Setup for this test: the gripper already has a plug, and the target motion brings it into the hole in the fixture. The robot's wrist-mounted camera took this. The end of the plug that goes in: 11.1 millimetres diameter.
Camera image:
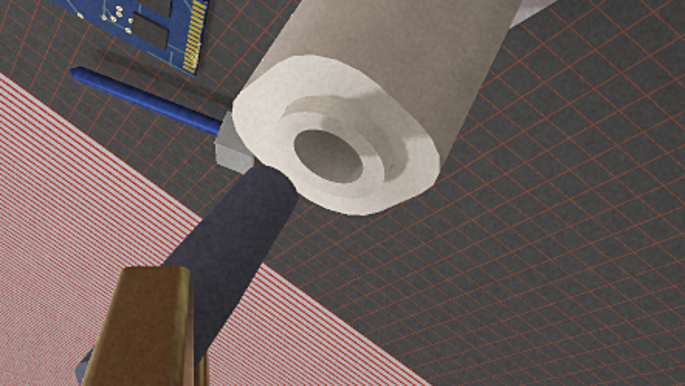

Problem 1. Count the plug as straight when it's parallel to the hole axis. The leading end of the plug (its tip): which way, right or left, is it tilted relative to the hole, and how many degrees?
Right, 4°
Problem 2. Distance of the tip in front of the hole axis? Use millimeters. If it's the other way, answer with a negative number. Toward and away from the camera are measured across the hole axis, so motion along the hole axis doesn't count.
1
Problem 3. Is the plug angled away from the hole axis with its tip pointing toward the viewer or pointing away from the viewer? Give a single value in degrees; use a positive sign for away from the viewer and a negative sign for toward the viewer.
9
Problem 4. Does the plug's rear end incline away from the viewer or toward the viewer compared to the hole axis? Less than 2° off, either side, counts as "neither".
toward
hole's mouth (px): x=328, y=157
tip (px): x=271, y=188
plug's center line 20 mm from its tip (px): x=202, y=282
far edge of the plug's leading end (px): x=261, y=205
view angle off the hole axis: 55°
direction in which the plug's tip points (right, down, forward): [0.43, -0.66, 0.61]
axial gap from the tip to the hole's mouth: 11 mm
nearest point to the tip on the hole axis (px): x=297, y=210
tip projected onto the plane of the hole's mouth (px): x=303, y=136
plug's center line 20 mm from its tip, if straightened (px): x=205, y=297
